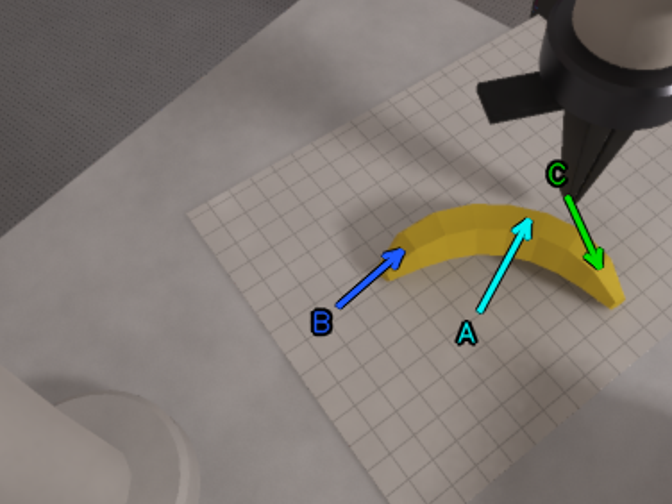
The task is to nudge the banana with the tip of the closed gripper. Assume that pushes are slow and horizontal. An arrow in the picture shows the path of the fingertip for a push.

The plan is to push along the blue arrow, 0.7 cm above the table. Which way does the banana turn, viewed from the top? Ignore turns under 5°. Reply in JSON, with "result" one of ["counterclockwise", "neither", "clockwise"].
{"result": "clockwise"}
